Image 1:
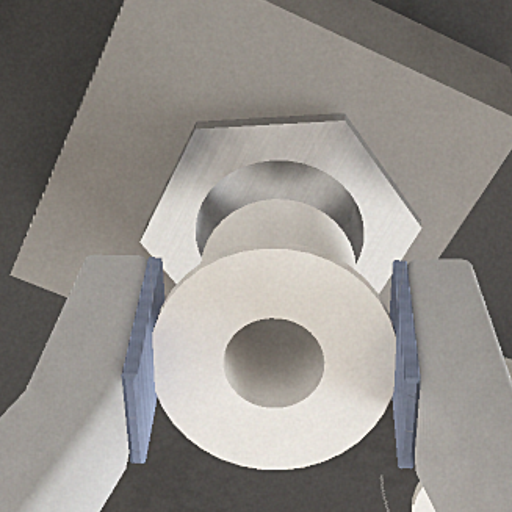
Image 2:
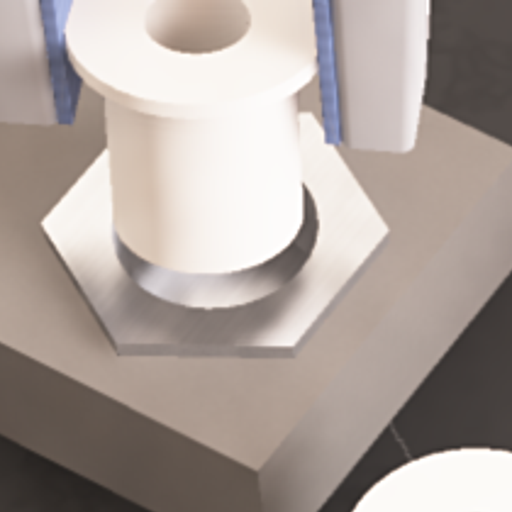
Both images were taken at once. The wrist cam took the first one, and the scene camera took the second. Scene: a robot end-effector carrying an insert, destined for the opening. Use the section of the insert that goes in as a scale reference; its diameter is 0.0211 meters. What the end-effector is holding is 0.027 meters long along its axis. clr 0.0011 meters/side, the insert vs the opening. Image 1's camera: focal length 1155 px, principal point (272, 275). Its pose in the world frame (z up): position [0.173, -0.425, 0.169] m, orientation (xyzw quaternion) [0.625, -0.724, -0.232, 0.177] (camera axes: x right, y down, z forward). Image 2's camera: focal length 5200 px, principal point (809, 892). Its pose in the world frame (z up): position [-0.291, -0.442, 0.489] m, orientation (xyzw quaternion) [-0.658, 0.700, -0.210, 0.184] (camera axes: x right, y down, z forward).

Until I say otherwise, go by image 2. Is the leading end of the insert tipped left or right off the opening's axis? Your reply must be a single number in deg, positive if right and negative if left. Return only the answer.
-3
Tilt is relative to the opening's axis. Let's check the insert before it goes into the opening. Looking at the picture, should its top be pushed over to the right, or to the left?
Left
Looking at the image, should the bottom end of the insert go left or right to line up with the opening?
Right
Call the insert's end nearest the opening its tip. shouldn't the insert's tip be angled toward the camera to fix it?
no
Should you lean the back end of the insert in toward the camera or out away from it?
toward
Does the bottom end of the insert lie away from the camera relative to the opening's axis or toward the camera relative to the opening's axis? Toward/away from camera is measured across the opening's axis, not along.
Toward
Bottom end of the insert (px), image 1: (278, 272)
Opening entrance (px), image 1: (279, 235)
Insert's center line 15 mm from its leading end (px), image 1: (275, 320)
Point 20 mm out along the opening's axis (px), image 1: (275, 320)
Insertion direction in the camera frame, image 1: [0.03, -0.56, 0.83]
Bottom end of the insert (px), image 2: (207, 211)
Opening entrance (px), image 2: (215, 226)
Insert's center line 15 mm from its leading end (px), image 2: (202, 105)
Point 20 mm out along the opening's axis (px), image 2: (200, 108)
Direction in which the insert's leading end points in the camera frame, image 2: [-0.04, 0.68, 0.73]
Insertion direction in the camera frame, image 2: [-0.02, 0.54, 0.84]
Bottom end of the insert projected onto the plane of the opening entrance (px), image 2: (211, 243)
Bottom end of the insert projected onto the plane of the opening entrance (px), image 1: (279, 250)
